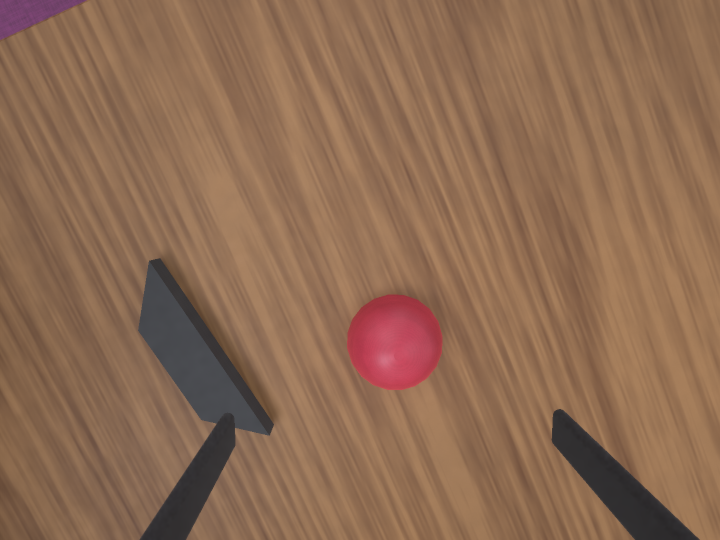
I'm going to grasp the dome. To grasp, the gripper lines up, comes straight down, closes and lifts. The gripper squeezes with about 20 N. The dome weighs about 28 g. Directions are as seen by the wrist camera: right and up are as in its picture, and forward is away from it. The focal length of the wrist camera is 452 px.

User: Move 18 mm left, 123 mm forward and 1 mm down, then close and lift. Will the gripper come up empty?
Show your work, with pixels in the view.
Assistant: Open fingertips: (264, 353) and (425, 351)
Their height above the table: 17 mm
Way in: a finger hits the dome at (428, 348).
Answer: Yes.
